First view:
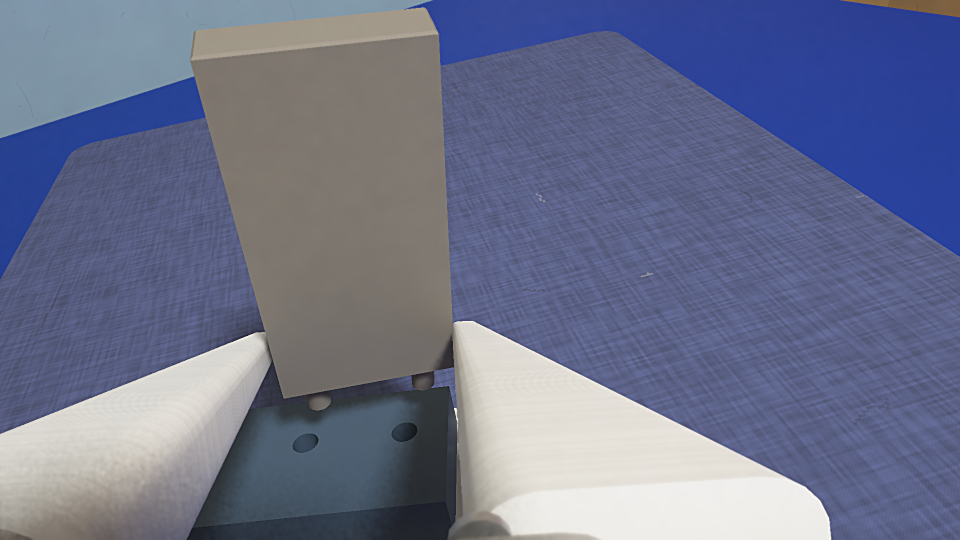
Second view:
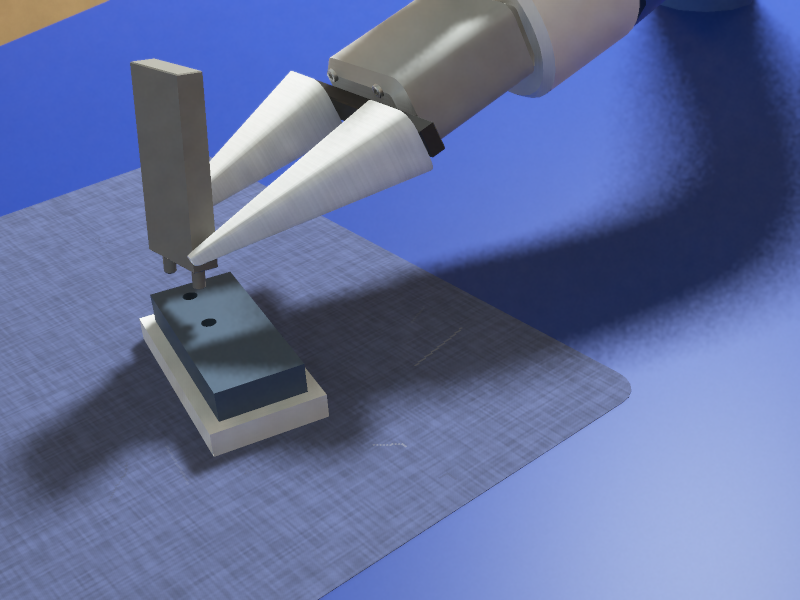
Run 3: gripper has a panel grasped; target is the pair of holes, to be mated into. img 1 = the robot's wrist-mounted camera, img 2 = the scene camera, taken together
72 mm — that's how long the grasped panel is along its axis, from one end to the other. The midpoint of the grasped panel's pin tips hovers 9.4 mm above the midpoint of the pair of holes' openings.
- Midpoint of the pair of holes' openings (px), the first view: (354, 437)
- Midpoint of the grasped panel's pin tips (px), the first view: (372, 393)
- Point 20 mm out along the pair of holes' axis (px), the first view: (329, 361)
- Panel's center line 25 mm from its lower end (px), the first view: (357, 297)
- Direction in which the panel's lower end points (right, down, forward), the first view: [0.01, 0.76, 0.65]
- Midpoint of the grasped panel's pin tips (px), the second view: (184, 280)
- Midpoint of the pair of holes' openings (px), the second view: (199, 309)
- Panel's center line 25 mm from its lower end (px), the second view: (178, 209)
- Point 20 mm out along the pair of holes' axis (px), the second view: (190, 258)
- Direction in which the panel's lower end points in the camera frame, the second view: [0.01, 0.93, 0.37]
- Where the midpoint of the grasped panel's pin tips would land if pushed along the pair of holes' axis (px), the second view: (189, 303)
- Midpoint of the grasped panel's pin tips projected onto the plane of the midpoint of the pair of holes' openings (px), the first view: (382, 427)
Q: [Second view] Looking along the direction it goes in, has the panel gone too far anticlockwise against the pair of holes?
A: Yes
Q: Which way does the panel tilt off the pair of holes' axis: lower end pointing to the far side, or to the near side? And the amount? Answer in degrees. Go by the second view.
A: 9 degrees to the near side
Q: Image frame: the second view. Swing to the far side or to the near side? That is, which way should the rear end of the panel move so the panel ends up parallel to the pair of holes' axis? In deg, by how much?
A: 9 degrees to the near side
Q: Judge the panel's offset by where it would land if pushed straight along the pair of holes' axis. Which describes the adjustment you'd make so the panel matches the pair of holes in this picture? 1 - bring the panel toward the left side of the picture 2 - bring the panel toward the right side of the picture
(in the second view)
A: 2
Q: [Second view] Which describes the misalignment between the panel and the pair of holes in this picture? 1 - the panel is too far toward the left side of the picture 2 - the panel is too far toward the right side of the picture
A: 1
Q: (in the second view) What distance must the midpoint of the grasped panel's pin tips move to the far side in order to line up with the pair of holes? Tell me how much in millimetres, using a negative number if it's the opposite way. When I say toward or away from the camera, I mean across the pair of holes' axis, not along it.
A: -4.9
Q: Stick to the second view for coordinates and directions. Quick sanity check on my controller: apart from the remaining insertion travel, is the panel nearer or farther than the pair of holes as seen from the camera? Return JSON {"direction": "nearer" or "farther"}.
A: {"direction": "farther"}
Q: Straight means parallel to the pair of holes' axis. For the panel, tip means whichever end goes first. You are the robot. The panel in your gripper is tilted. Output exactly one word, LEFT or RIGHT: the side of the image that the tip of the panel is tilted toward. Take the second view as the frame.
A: LEFT
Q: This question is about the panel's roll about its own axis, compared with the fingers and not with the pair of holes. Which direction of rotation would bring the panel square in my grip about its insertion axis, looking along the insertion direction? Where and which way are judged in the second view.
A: Clockwise
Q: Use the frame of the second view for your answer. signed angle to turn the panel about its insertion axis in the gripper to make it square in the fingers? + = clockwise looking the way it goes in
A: +10°
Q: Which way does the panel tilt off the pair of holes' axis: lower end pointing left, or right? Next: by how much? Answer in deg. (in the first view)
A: 5 degrees left
